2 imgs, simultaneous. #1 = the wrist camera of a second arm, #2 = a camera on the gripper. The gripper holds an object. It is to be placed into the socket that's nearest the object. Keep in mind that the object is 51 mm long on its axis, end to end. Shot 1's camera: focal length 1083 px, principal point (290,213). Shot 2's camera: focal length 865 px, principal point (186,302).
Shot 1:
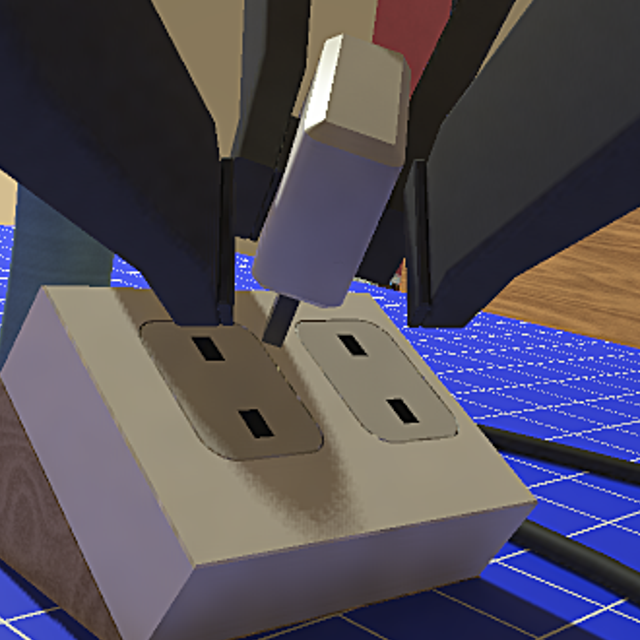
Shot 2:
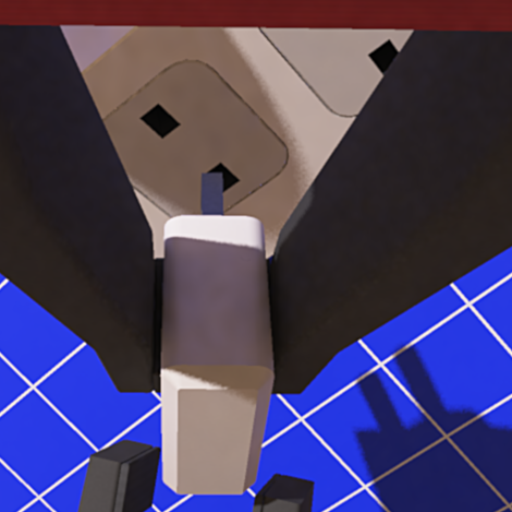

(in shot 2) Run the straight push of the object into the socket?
Not yet. Tilt the object's back end 10° right and 4° toward the camera, pivoting on its tip. Twist it 39° counterclockwise, as seen from its back end. Then guide it straight in.
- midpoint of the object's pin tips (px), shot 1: (280,302)
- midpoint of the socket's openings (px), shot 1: (231,384)
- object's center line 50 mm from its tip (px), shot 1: (364,90)
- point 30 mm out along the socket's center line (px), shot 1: (296,276)
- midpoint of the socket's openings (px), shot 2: (192,150)
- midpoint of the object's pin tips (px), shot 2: (209,221)
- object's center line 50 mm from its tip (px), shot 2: (213,441)
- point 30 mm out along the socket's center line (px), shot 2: (215,243)
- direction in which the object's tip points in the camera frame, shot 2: [0.00, -0.80, 0.60]
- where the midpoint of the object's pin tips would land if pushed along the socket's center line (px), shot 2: (191,151)
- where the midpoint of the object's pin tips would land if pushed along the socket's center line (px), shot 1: (230,385)
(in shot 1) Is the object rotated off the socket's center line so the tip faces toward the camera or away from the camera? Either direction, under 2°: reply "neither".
away
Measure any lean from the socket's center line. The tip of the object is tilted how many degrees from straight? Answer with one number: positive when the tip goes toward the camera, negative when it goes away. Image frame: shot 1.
-7°
